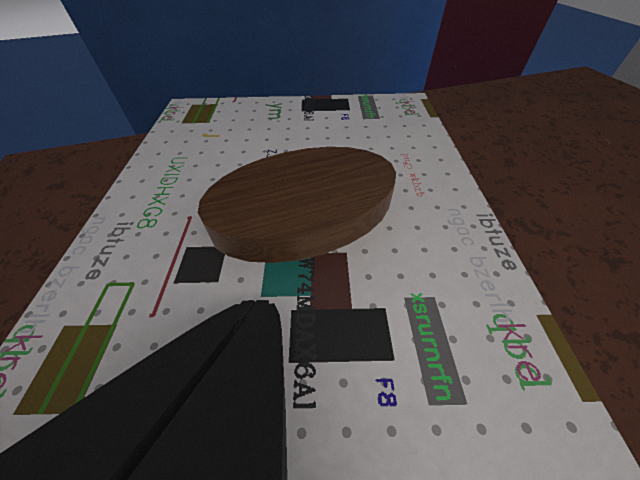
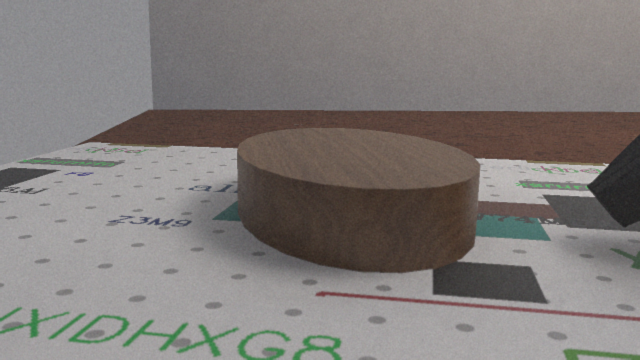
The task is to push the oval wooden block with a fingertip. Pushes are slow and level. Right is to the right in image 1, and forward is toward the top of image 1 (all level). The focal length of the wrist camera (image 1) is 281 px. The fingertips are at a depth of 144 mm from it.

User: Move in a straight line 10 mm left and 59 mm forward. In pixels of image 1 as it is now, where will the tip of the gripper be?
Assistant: (254, 227)

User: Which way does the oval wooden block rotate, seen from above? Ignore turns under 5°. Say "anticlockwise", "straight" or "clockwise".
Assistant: clockwise

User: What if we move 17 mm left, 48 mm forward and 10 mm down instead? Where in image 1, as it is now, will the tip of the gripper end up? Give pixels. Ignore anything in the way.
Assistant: (243, 250)
